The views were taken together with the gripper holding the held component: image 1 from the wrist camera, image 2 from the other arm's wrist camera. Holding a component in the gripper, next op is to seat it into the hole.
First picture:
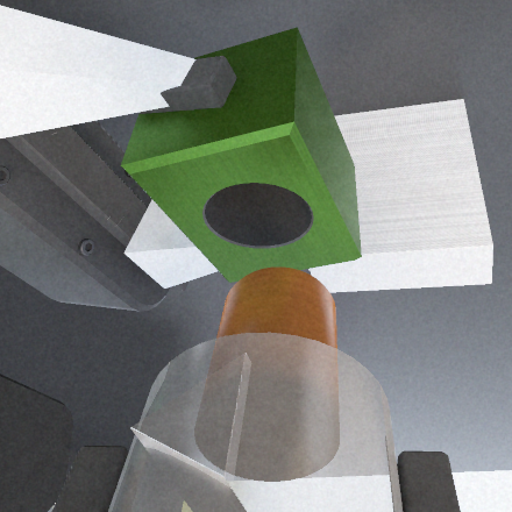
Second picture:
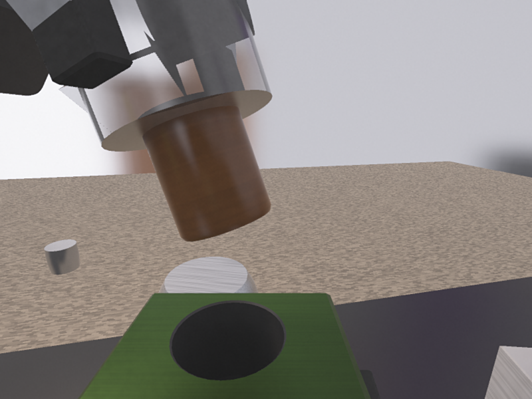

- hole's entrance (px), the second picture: (229, 332)
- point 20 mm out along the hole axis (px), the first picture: (250, 304)
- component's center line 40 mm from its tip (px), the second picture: (161, 37)
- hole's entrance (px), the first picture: (258, 218)
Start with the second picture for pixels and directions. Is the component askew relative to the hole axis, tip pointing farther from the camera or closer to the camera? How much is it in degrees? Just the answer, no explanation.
closer, 7.9°
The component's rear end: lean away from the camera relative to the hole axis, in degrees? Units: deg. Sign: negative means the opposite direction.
+7.9
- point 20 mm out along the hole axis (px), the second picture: (226, 243)
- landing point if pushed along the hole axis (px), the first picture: (285, 211)
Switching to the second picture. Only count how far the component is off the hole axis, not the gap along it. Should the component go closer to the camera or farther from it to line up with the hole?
Closer
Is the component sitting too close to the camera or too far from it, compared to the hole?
Too far
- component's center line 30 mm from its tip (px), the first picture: (263, 476)
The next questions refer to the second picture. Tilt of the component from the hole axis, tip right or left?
right
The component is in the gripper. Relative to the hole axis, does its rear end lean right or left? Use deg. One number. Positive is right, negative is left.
-17.6
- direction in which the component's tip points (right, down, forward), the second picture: [0.32, 0.94, 0.12]
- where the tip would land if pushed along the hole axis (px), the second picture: (230, 313)
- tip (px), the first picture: (280, 307)
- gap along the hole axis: 22.1 mm
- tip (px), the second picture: (228, 223)
